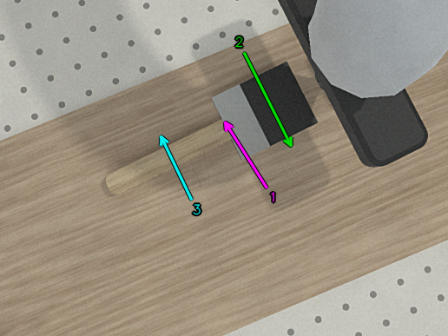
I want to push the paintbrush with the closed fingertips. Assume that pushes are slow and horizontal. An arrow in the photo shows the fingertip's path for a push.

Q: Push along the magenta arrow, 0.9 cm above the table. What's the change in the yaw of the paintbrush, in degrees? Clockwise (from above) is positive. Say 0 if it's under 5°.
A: 0
